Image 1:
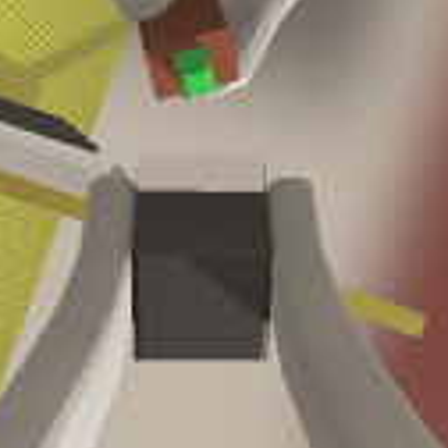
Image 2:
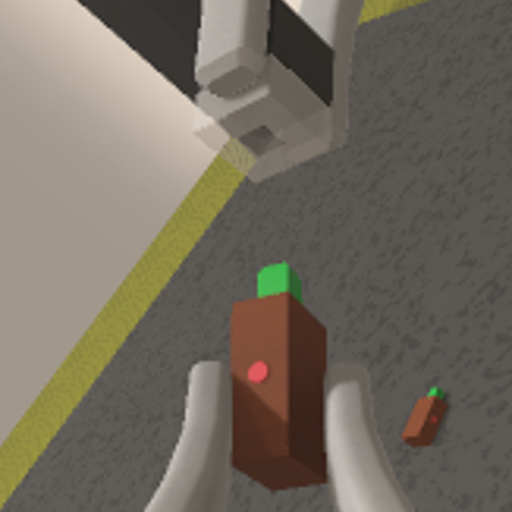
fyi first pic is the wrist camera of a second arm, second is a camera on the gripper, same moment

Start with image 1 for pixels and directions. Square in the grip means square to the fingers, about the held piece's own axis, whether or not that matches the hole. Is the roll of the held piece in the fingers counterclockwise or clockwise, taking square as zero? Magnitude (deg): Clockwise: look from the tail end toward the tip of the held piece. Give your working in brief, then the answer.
Across its tip, its midline runs from (185, 87) to (209, 81)
Square in the fingers, that would run from (188, 92) to (206, 77)
So it's rolled about 26° counterclockwise
Answer: Counterclockwise, 26°

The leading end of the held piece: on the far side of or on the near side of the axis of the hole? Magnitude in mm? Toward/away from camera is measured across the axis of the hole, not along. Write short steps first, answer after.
Image 1: tip at (197, 84), hole at (201, 208)
Image 2: tip at (280, 270), hole at (261, 141)
Let g be the gap along the axis, d the offset away from image 1's camera, and s the offset to the right in image 1
s ≈ -0.5 mm
In image 1 it looks 19.1 mm out along the axis: 0.5 g - 0.86 d = 19.1
In image 2 it looks 19.6 mm out along the axis: 0.77 g + 0.43 d - 0.48 s = 19.6
Solving: g = 28.3 mm, d = -5.7 mm
Answer: Near side, 5.7 mm

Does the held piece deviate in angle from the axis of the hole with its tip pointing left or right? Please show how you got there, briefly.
Tip at (197, 84)
30 mm back along its center line: (179, 15)
If it were straight, that would be at (197, 12)
The difference has a component of 18.2 px left
At about 5.72 px/mm, that's 18.2 / 5.72 = 3.2 mm
Its tail end leans asin(3.2 / 30) = 6° that way, so its tip points right
Answer: Right
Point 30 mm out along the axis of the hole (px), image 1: (200, 112)
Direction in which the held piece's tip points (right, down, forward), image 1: [0.10, 0.44, -0.89]
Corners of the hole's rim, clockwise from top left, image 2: (237, 138), (263, 125), (285, 143), (259, 156)
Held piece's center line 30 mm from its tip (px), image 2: (279, 451)
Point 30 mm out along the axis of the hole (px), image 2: (250, 287)
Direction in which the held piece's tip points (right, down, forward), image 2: [0.01, -0.91, 0.42]
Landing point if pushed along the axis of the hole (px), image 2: (288, 130)
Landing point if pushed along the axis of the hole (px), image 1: (197, 173)
